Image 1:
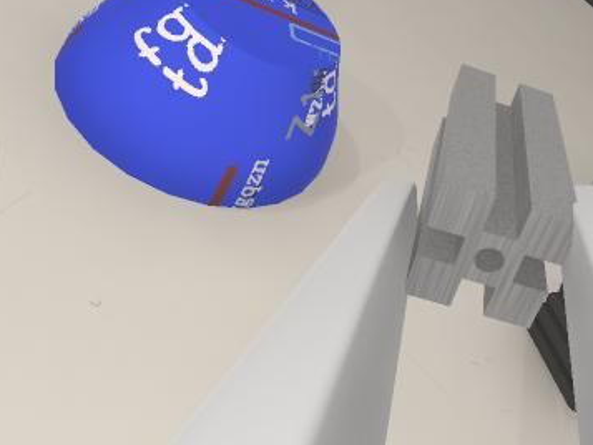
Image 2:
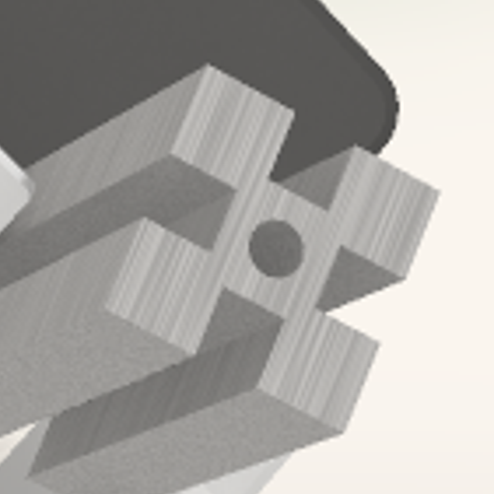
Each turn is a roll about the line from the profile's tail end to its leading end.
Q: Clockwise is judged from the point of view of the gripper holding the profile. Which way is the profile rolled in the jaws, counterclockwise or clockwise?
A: clockwise

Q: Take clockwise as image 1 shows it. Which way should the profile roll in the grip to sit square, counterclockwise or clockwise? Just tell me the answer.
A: counterclockwise
